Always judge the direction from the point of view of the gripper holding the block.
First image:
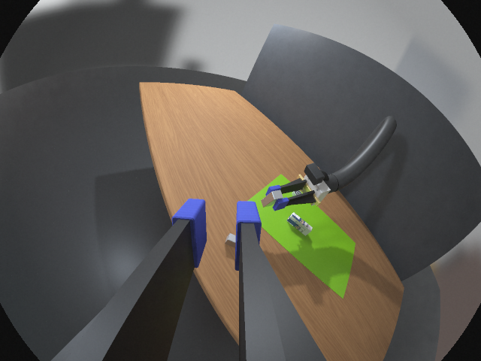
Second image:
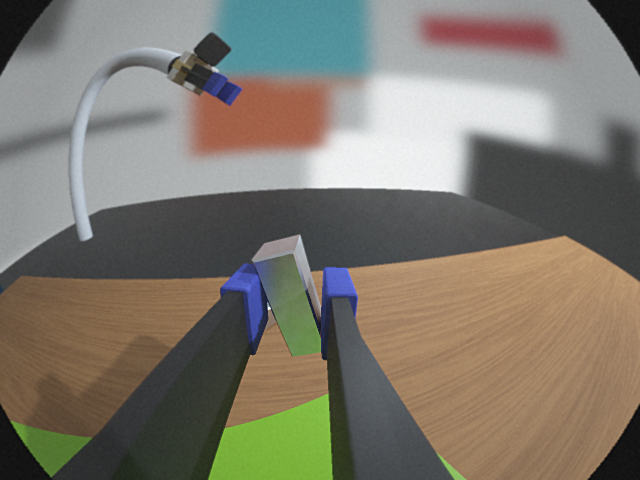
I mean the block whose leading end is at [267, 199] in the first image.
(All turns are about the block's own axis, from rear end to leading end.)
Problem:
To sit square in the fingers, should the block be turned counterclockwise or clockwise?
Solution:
clockwise
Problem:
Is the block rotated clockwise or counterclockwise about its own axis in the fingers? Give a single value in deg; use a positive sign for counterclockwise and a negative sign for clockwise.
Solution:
+16
